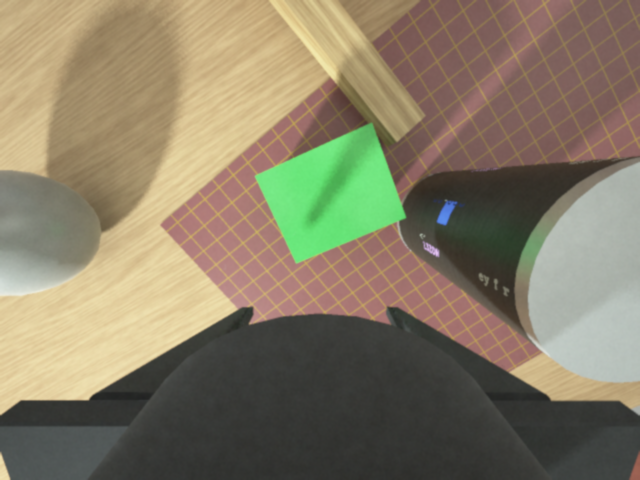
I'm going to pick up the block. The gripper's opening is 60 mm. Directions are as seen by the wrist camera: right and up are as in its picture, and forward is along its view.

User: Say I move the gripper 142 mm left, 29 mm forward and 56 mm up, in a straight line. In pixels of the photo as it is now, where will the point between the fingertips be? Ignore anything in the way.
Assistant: (69, 196)

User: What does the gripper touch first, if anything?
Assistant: The ball
